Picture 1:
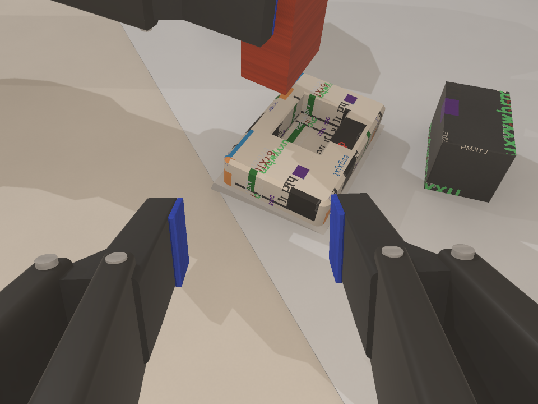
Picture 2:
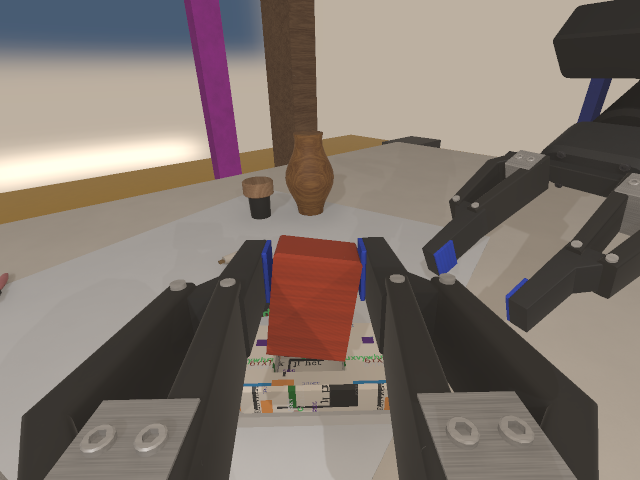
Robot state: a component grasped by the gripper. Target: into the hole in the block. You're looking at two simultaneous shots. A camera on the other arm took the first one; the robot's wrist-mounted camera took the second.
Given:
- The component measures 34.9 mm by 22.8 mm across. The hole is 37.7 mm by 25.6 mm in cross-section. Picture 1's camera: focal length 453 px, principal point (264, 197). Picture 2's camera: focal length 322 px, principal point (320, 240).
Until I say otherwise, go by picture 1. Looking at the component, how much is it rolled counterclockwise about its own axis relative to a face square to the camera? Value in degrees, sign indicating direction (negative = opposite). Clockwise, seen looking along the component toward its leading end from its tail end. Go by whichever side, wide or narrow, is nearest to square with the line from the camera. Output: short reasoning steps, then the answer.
Across its leading end, its midline runs from (262, 57) to (300, 72)
Square to the camera, that would run from (259, 63) to (302, 66)
So it's rolled about 24° clockwise
Final answer: -24
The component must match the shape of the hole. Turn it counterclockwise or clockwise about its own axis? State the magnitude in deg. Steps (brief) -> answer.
Across its leading end, its midline runs from (262, 57) to (300, 72)
Matched to the hole, that would run from (261, 57) to (300, 72)
So it's rolled about 0°
Final answer: 0 deg
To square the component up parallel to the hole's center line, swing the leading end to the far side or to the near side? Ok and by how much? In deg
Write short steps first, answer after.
Leading end at (281, 64)
30 mm back along its center line: (286, 8)
If it were straight, that would be at (289, 2)
The difference has a component of 5.0 px to the near side
At about 1.19 px/mm, that's 5.0 / 1.19 = 4.2 mm
Its tail end leans asin(4.2 / 30) = 8° that way, so its leading end points to the far side
Final answer: near side, 8 deg
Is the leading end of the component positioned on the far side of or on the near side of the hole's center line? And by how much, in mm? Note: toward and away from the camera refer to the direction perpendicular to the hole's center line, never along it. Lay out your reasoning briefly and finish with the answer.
Picture 1: leading end at (281, 64), hole at (311, 121)
Picture 2: leading end at (306, 343), hole at (309, 353)
Let g be the gap along the axis, d the offset away from picture 1's camera, and s the offset to the right in picture 1
s ≈ -19.5 mm
In picture 1 it looks 22.5 mm out along the axis: 0.77 g + 0.64 d + 0.04 s = 22.5
In picture 2 it looks -1.2 mm across the axis (right is positive): -0.96 d - 0.28 s = -1.2
Solving: g = 24.5 mm, d = 6.9 mm
Final answer: far side, 6.9 mm
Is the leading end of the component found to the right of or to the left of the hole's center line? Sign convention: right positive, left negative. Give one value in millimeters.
-19.5
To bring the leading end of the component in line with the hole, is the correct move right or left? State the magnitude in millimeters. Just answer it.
right, 19.5 mm
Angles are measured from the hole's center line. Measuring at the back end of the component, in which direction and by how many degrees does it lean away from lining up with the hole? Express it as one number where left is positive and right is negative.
+2°
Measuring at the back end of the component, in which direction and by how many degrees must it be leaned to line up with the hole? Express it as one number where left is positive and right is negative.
-2°
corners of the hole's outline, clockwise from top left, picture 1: (304, 92), (349, 110), (320, 153), (271, 133)
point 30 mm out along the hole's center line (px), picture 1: (323, 70)
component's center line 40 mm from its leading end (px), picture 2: (315, 267)
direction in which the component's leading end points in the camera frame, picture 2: [-0.12, 0.93, 0.35]
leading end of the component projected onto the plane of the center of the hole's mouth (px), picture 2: (308, 382)
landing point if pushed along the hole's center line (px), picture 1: (275, 105)
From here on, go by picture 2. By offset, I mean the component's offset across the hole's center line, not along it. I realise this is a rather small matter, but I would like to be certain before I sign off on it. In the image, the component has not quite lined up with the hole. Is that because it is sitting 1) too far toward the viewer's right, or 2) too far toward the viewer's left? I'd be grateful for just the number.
2
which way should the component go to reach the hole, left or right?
right
